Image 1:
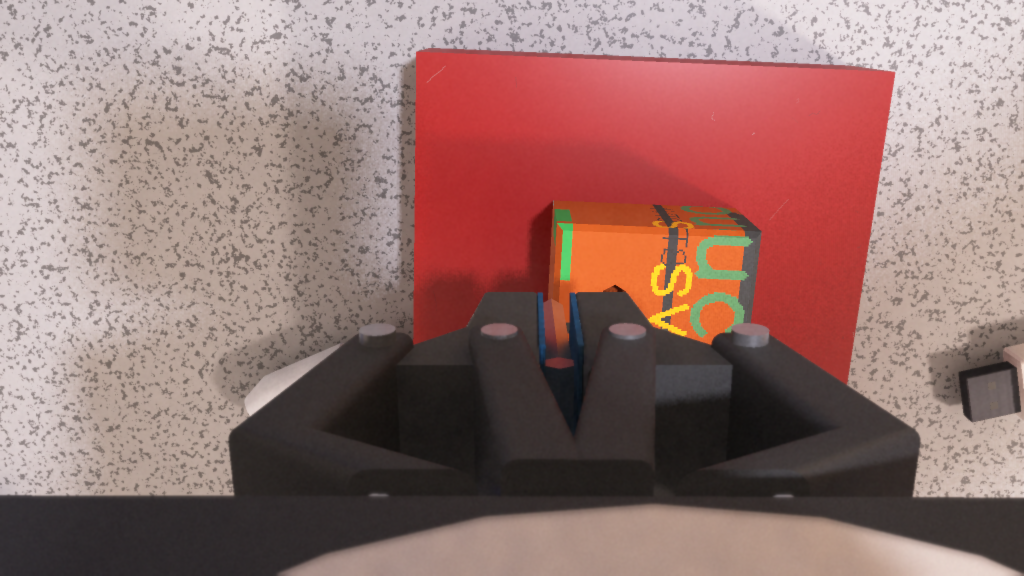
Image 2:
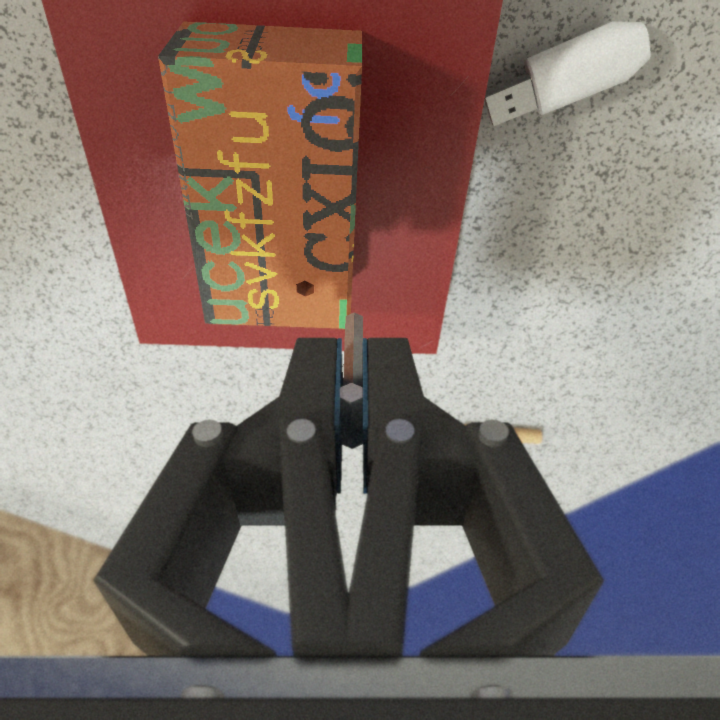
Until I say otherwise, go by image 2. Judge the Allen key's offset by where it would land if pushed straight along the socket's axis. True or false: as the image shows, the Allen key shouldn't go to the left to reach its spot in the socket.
False

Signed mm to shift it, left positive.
12.0 mm
